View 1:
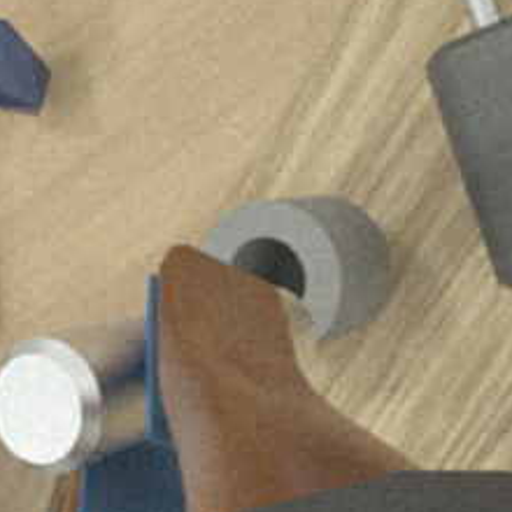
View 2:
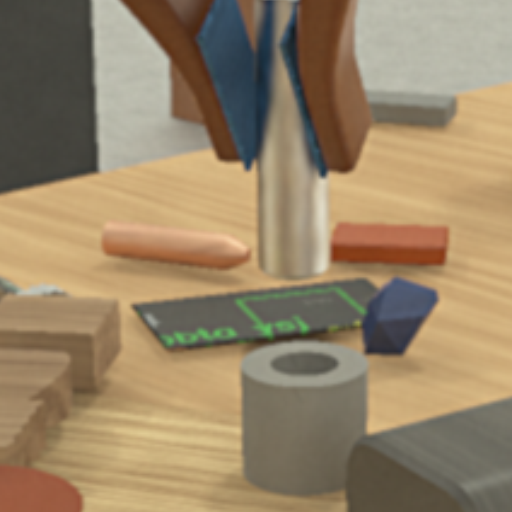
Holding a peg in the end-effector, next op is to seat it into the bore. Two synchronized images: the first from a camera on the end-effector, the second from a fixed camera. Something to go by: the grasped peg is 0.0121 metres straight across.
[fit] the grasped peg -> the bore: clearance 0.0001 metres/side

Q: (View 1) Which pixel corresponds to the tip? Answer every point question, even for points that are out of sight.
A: [274, 334]
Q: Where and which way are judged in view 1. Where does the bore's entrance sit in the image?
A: [266, 279]
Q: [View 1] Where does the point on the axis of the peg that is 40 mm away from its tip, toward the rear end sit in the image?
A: [91, 391]
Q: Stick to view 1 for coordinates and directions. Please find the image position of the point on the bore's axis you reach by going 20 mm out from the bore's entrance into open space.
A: [198, 294]
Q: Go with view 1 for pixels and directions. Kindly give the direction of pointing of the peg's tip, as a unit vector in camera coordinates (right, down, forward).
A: [0.51, -0.04, 0.86]
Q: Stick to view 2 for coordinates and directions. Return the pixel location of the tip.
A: [293, 272]
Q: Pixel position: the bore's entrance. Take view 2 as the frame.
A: [304, 363]
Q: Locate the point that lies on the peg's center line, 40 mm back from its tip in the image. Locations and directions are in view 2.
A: [292, 37]
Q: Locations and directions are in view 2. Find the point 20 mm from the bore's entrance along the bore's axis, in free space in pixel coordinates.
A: [304, 257]
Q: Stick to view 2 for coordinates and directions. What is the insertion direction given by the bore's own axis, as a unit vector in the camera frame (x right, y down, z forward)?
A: [-0.03, 0.95, 0.31]
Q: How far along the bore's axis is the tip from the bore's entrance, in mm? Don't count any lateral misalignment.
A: 21.0 mm
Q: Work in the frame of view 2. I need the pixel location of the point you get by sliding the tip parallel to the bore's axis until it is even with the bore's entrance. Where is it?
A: [294, 387]
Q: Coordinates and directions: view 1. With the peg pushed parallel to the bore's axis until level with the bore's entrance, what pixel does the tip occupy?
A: [339, 313]
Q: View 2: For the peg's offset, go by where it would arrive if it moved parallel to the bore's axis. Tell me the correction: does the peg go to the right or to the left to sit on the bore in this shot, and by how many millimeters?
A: To the right, 1.8 millimeters
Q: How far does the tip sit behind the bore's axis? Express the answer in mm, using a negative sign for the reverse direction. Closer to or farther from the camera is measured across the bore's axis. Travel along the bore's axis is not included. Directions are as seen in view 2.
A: -11.7
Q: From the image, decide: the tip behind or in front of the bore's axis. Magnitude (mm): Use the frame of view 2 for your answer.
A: In front, 11.7 mm
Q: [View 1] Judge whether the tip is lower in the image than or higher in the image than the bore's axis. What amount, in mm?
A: Lower, 7.2 mm
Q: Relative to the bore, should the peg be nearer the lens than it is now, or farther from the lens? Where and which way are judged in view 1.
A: Farther
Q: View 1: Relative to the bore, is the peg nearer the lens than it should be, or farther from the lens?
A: Nearer
